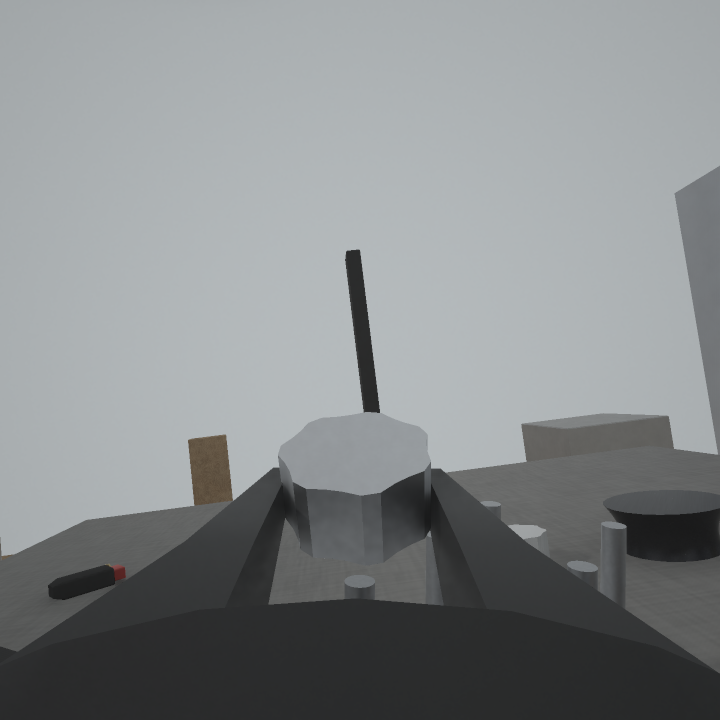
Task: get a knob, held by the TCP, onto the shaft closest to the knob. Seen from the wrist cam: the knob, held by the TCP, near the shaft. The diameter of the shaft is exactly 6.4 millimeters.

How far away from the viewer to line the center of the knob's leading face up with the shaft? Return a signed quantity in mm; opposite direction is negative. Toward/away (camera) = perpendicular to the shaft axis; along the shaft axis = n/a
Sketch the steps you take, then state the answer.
Leading end at (359,513), shaft at (359,581)
Gap along the axis ≈ 13.0 mm
Pushed straight on, it lands at (359,574)
Its miss has a component of 6.4 px away from the viewer
Scale that way ≈ 1.98 px/mm
Offset = 6.4 / 1.98 = 3.2 mm
=> -3.2

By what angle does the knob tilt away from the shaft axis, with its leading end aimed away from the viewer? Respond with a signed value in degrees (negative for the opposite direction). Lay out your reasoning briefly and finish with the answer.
If it were straight, the knob would be seen about 73° from end-on
It's seen about 52° from end-on
Its tail end leans 73 - 52 = 21° toward the viewer, so its leading end points away from the viewer
=> +21
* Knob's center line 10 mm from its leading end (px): (357,473)
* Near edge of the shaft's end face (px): (359,587)
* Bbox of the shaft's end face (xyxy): [344, 574, 375, 587]
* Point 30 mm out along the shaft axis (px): (360,435)
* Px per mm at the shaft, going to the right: 4.9
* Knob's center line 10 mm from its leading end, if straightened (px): (359,466)
